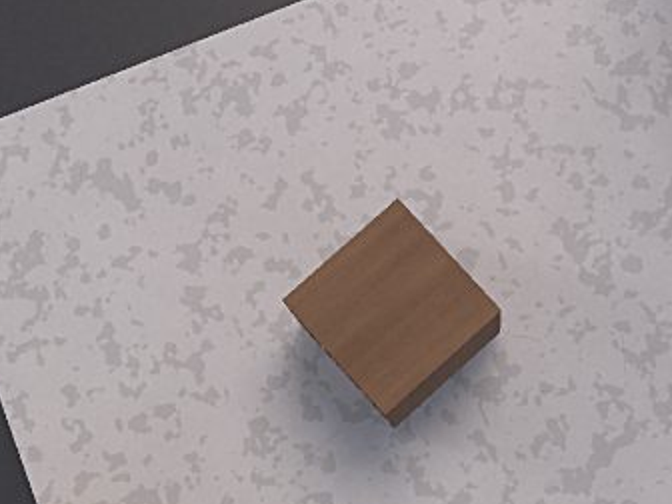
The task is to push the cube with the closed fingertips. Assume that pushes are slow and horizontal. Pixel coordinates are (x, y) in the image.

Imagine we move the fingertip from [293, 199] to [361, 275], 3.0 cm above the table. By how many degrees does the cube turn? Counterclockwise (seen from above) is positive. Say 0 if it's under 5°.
0
